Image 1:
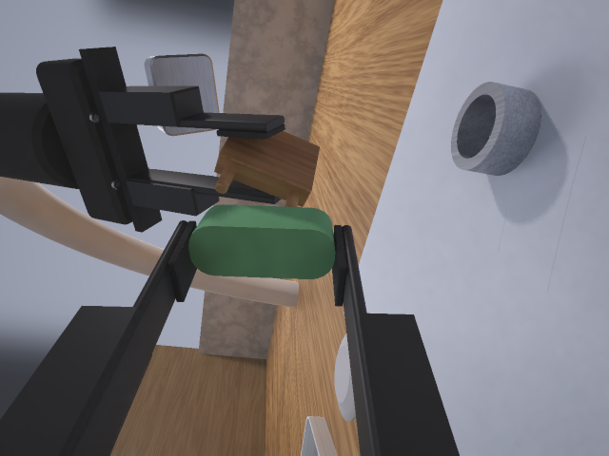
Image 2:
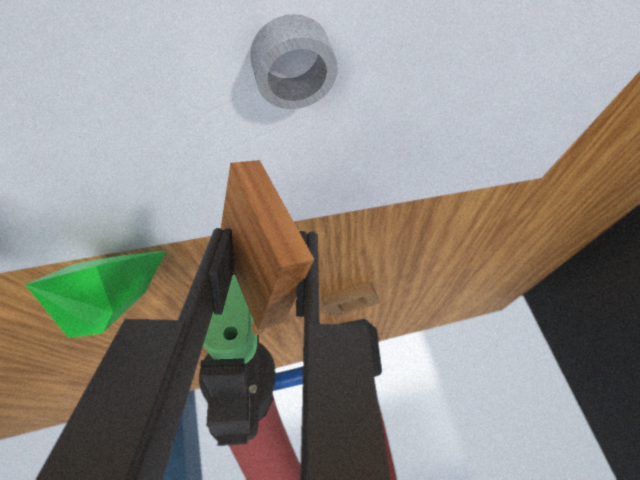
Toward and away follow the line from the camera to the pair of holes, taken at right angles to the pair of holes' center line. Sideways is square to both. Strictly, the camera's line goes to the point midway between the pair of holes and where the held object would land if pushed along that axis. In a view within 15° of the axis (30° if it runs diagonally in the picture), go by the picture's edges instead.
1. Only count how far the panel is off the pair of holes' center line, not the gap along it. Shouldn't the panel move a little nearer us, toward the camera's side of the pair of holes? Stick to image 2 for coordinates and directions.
No
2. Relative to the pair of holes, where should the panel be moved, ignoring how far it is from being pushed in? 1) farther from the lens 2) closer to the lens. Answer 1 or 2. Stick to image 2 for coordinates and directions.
1
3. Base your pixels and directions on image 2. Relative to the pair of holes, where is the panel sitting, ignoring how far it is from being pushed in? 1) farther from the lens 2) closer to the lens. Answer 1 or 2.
2
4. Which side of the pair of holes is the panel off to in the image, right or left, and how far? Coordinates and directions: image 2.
Right, 5 mm
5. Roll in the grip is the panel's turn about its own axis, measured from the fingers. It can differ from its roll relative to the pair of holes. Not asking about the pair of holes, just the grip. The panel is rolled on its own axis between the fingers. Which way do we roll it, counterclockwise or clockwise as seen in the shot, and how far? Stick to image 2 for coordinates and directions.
Clockwise, 27°
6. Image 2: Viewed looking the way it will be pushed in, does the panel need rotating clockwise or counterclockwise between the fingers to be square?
clockwise
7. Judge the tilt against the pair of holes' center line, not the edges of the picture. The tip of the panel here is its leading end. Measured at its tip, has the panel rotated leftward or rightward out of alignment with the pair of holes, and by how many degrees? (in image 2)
Leftward, 17°
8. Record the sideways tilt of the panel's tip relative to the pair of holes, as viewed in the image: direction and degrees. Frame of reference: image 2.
Left, 17°
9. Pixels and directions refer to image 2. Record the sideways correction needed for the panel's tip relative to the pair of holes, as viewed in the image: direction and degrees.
Right, 17°
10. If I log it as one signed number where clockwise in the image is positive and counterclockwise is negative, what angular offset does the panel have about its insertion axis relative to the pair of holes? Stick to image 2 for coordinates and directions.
-22°
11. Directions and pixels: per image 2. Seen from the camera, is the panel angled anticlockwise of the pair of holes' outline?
Yes
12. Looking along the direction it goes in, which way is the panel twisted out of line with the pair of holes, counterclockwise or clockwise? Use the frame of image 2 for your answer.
It's twisted 22° counterclockwise out of line.
